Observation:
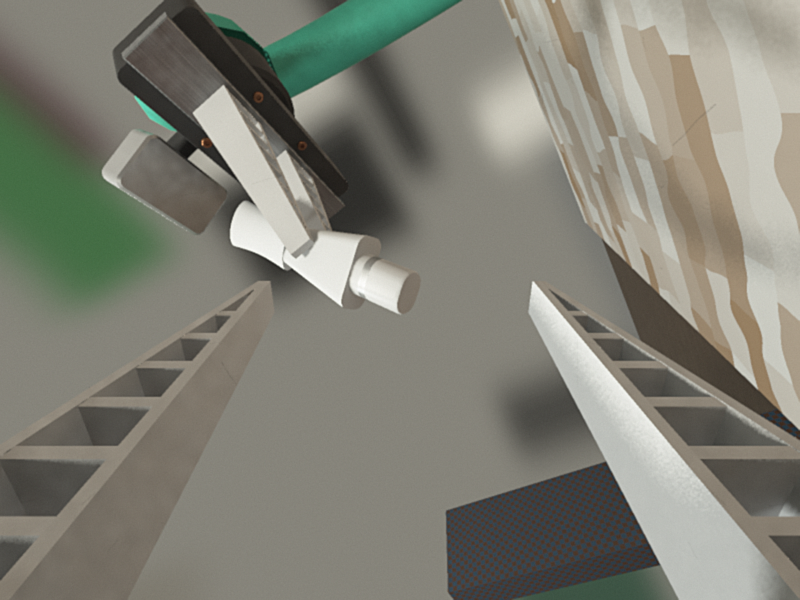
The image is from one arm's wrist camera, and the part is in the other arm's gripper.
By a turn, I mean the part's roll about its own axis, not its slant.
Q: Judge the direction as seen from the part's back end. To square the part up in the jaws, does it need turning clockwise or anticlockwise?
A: Anticlockwise
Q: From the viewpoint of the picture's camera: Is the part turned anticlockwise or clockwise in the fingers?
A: Anticlockwise
